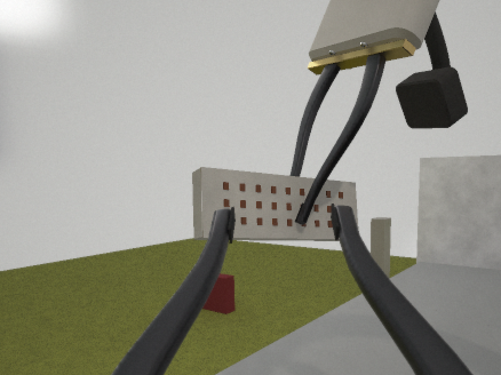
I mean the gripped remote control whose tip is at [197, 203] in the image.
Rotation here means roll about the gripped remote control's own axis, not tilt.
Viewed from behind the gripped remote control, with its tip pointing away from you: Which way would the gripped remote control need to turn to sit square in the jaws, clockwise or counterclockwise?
counterclockwise
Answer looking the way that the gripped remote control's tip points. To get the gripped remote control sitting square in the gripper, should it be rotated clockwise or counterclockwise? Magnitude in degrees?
17.0° counterclockwise
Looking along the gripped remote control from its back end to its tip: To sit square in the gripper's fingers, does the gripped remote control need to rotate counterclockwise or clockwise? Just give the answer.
counterclockwise
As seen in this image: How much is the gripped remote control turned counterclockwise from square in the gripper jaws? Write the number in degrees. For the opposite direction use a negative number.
+17.0
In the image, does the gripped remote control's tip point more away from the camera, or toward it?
toward
